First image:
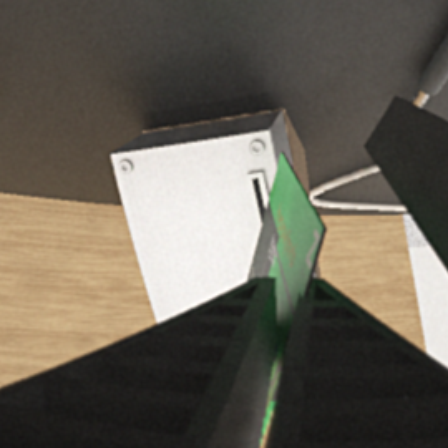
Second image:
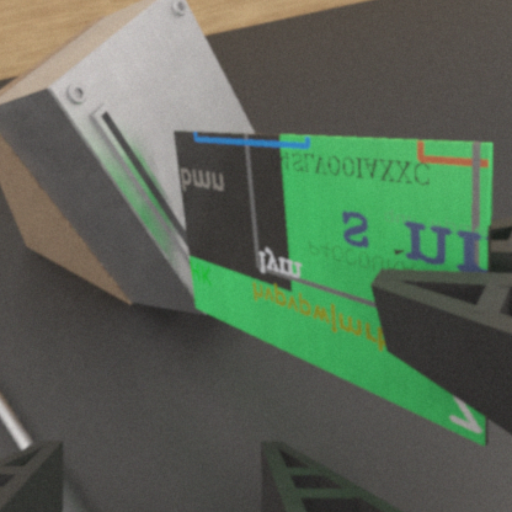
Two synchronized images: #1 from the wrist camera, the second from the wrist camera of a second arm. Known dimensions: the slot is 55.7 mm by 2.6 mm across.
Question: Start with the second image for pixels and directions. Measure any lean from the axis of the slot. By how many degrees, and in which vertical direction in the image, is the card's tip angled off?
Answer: 9° up
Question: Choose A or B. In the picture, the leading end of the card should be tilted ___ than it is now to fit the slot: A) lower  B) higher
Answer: A
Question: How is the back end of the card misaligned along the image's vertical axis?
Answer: Tilted down
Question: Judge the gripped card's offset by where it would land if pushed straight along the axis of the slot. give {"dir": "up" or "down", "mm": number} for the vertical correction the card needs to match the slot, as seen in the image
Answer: {"dir": "up", "mm": 8}
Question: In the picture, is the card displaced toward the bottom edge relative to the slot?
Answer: Yes
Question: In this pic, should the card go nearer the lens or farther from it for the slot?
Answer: Nearer
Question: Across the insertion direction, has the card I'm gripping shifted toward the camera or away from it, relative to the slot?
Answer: It has shifted away from the camera.
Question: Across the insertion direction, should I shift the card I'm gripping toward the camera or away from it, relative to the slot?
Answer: I should shift it toward the camera.
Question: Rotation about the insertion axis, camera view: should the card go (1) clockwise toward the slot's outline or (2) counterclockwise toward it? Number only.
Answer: 2
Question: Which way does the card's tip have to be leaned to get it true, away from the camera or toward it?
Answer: Toward
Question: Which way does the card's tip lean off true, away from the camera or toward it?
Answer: Away
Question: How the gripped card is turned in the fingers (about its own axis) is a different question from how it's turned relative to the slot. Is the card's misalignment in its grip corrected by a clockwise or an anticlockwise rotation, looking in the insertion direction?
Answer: Anticlockwise
